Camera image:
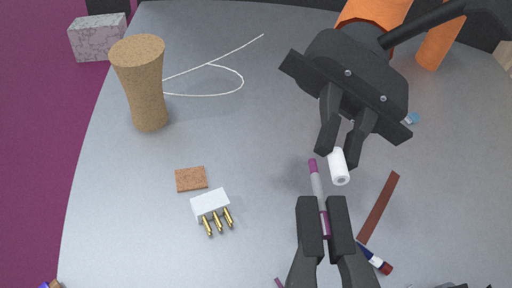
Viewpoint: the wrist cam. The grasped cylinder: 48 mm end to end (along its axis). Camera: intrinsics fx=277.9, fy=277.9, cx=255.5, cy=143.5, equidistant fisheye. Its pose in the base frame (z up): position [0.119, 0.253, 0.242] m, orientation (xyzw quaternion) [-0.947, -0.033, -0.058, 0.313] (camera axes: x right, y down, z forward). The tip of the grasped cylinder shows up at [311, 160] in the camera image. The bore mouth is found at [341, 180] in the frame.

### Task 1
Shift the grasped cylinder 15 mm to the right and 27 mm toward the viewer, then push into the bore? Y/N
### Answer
No. That move goes the wrong way. Swing the grasped cylinder's back end 5° away from the viewer, pivoting on its tip. Shift the grasped cylinder 15 mm to the right and 27 mm away from the viewer. Then push it straight in.
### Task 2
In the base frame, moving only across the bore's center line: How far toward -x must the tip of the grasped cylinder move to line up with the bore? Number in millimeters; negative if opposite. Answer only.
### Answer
-25
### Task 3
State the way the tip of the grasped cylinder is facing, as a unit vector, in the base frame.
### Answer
[0.01, 0.97, -0.23]
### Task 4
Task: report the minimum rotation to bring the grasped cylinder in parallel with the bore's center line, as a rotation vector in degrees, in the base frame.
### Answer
[6, 0, 1]
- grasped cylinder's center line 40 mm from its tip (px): [323, 222]
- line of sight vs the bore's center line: 55°
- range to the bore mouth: 17.4 cm
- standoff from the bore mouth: 2 mm
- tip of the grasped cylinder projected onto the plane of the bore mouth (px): [311, 158]
